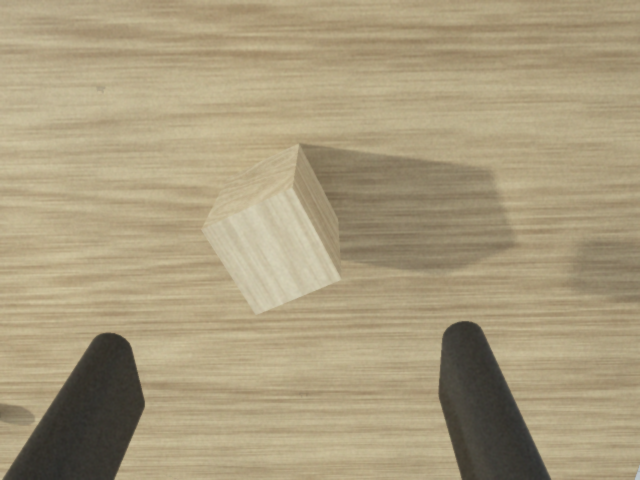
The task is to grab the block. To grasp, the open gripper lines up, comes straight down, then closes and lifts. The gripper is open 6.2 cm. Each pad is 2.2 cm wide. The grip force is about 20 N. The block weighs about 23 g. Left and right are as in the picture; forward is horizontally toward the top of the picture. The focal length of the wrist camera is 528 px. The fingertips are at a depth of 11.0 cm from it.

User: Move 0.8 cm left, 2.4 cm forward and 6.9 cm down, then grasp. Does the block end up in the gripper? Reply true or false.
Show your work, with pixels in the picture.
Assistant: Open fingertips: (171, 159) and (373, 151)
Their height above the table: 2.0 cm
Way in: clear.
The fingers overlap it by 2.4 cm from their tips.
They meet a corner or a slope.
That's too steep for friction to hold.
Answer: false

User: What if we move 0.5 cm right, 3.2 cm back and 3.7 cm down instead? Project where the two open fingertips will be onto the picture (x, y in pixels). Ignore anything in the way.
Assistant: (211, 375) and (420, 368)

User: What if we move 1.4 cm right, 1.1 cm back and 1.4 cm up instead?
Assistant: (199, 465) and (520, 457)

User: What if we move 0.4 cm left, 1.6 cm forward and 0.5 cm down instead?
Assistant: (117, 291) and (423, 281)

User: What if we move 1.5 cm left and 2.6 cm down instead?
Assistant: (112, 303) and (358, 295)

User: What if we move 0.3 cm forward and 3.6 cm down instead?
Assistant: (180, 275) and (413, 267)

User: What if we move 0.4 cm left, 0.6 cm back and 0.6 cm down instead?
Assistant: (134, 374) and (413, 365)

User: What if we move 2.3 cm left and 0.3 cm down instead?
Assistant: (36, 362) and (325, 353)
